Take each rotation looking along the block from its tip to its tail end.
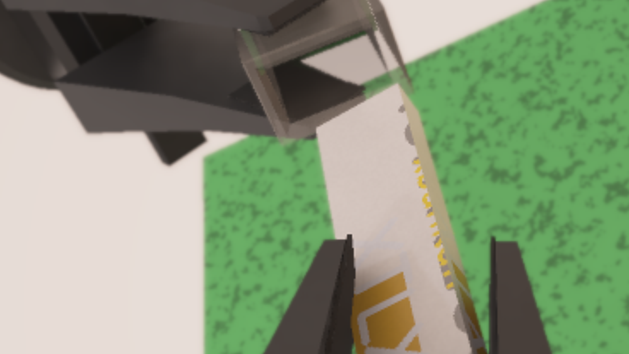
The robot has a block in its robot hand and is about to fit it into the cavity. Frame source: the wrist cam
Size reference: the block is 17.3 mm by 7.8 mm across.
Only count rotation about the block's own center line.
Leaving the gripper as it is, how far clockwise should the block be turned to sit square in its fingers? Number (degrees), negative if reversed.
-26
